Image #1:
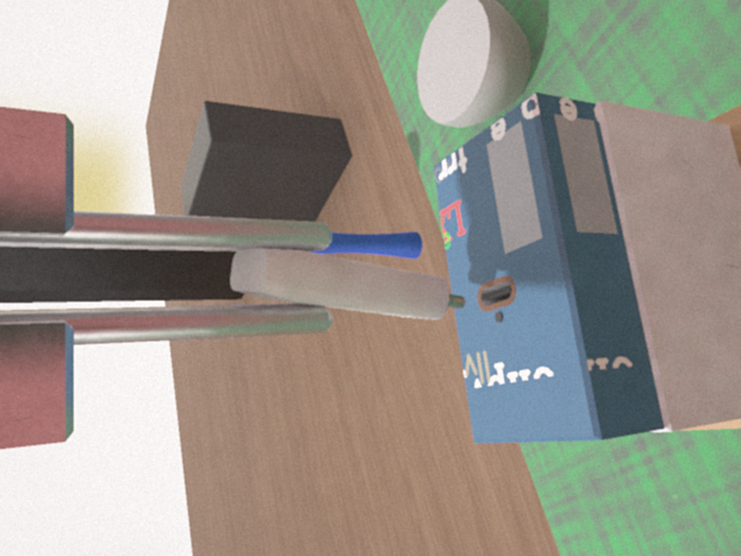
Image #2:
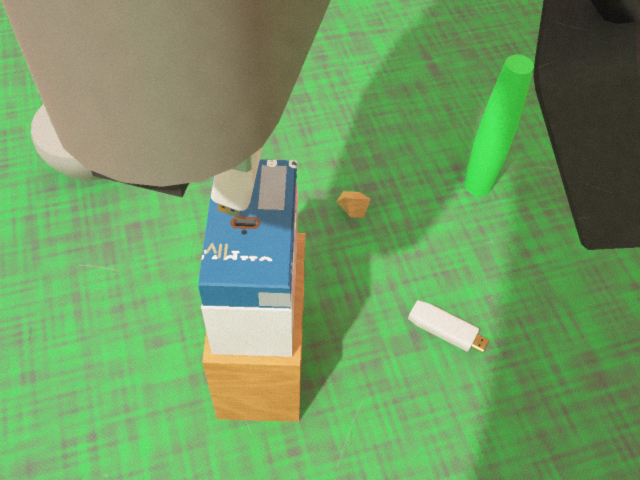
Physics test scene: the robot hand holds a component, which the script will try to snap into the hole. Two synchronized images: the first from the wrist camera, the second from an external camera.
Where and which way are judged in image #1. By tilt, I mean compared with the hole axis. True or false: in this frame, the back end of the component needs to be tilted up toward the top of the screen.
False

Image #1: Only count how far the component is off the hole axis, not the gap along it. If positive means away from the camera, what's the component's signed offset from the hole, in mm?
+6 mm

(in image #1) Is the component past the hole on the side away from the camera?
Yes

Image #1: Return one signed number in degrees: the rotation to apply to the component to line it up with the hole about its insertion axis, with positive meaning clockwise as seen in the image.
-14.1

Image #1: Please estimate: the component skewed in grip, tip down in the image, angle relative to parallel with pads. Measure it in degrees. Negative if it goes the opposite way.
7.7

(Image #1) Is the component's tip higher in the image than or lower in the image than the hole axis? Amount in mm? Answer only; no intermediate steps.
lower, 1 mm

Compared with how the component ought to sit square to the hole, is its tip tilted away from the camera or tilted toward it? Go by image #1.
Away from the camera

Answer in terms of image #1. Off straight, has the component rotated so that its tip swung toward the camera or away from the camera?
Away from the camera
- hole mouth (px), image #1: (496, 294)
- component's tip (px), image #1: (450, 301)
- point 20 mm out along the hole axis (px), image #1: (406, 295)
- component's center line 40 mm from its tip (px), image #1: (267, 273)
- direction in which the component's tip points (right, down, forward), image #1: [0.78, 0.13, 0.61]
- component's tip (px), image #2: (228, 212)
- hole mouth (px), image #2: (245, 222)
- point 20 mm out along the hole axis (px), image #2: (241, 189)
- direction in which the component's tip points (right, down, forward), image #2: [-0.22, 0.62, 0.75]
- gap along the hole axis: 6 mm
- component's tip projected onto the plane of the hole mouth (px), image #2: (229, 222)
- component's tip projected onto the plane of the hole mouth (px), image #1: (477, 301)

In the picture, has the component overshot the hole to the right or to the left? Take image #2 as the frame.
It has overshot to the left.
